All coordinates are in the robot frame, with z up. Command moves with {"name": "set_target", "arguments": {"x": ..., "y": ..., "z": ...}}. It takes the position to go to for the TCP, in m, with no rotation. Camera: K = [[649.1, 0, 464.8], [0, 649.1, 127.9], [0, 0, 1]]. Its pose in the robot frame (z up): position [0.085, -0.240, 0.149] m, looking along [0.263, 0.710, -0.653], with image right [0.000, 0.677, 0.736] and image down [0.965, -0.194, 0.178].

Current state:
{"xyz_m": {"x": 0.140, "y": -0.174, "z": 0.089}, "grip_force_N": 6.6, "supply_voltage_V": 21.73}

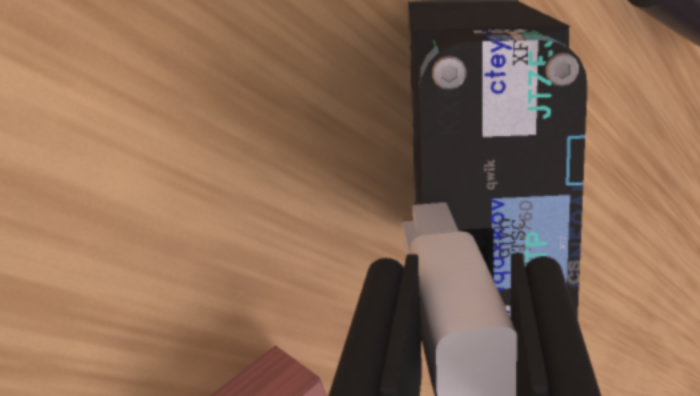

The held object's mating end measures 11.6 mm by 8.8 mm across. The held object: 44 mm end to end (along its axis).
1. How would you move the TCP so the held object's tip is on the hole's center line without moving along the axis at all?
{"name": "set_target", "arguments": {"x": 0.147, "y": -0.167, "z": 0.096}}
